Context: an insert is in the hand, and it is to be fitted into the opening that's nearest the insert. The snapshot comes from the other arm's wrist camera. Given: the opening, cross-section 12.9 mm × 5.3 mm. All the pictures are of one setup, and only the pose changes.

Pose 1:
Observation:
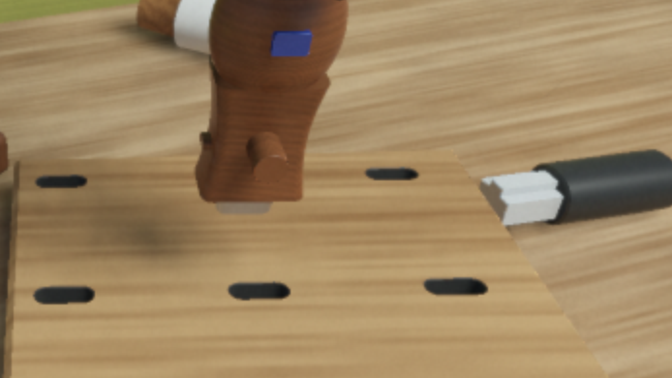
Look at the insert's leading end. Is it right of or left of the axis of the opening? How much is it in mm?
6 mm left

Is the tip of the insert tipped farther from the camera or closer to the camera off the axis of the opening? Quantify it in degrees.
5° farther

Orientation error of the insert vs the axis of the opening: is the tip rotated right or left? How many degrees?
2° left

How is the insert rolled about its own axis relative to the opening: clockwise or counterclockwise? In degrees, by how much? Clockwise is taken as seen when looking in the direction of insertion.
1° counterclockwise

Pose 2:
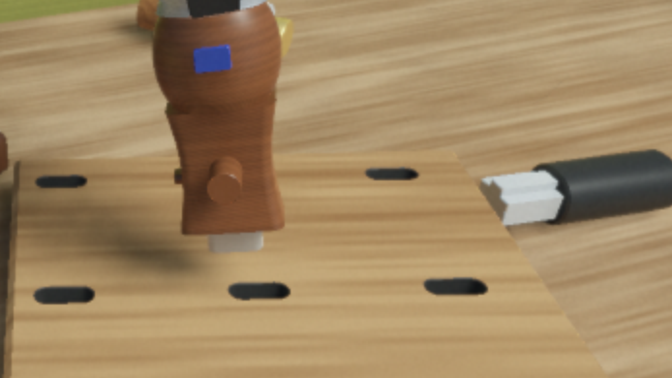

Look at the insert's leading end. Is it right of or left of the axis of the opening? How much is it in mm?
6 mm left

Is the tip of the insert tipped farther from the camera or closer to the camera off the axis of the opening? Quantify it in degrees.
7° closer

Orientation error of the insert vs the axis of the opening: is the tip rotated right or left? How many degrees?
11° right

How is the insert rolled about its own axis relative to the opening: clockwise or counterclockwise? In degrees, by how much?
11° clockwise

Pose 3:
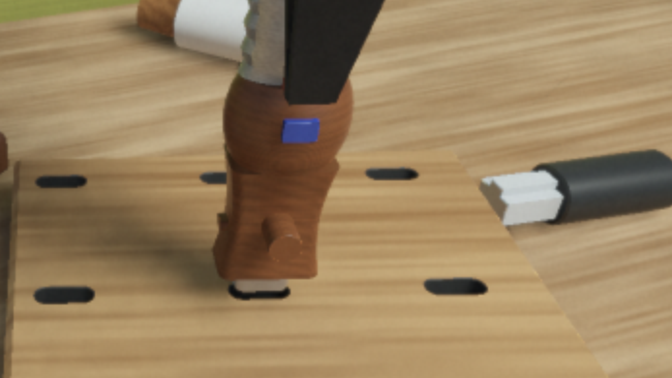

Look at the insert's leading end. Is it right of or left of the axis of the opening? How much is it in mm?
0 mm

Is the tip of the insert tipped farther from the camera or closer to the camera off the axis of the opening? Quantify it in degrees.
0°

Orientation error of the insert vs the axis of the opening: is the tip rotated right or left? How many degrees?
0°

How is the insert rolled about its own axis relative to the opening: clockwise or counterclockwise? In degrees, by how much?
0°
